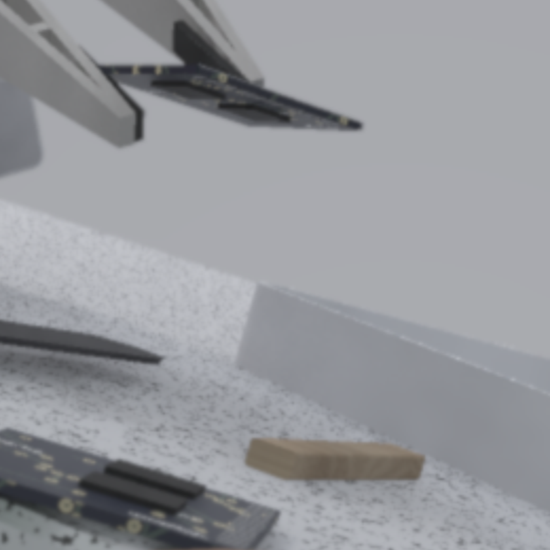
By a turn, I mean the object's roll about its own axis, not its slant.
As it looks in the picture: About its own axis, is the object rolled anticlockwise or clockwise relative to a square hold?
clockwise

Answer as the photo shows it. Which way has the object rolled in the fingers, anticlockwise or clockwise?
clockwise

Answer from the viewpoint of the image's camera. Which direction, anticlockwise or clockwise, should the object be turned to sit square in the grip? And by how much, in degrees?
29.1° anticlockwise
